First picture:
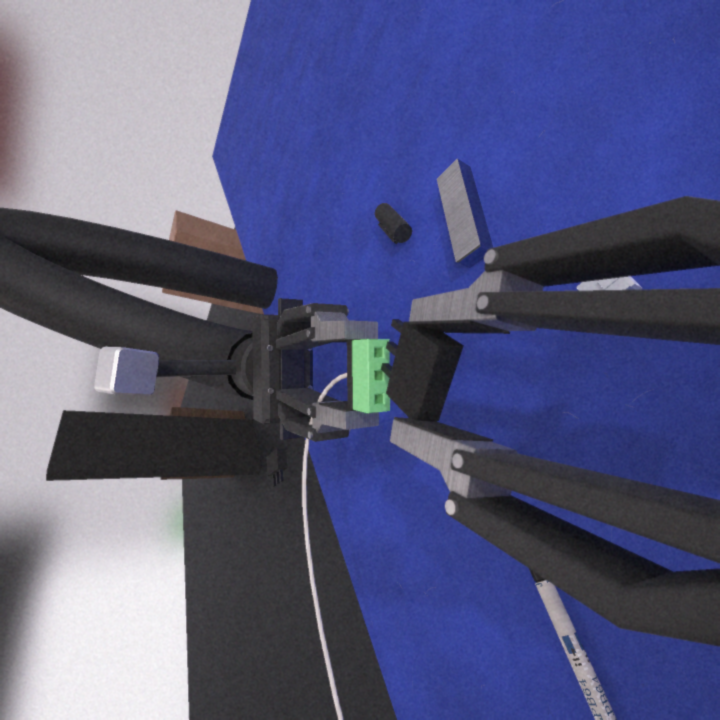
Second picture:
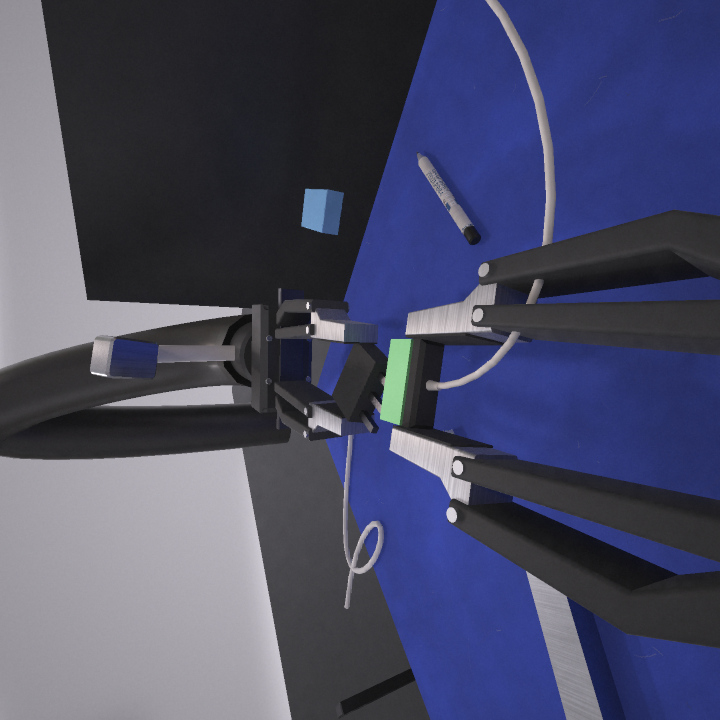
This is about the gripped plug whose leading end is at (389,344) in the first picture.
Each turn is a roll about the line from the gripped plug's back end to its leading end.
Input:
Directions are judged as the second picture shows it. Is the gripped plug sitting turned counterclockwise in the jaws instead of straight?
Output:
no
